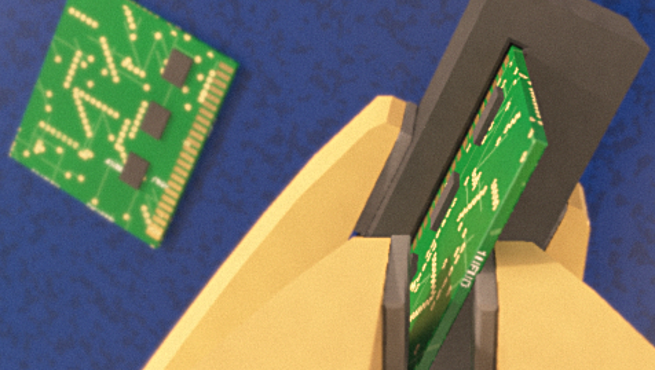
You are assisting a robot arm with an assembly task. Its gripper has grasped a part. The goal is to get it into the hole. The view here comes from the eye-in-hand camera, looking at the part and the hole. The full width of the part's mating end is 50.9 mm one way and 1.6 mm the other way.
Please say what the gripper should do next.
It's lined up and straight, so push it straight in.
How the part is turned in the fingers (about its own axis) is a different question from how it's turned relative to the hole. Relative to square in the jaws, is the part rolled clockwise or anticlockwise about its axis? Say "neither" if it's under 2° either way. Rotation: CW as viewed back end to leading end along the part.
Clockwise
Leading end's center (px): [443, 194]
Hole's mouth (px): [442, 194]
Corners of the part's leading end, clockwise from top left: [510, 48], [519, 53], [381, 327], [372, 323]
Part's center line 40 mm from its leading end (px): [441, 311]
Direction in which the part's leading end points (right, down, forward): [0.03, -0.30, 0.95]
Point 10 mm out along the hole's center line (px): [442, 218]
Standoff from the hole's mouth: 0.2 mm
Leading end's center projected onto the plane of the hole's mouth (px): [443, 193]
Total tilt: 0°
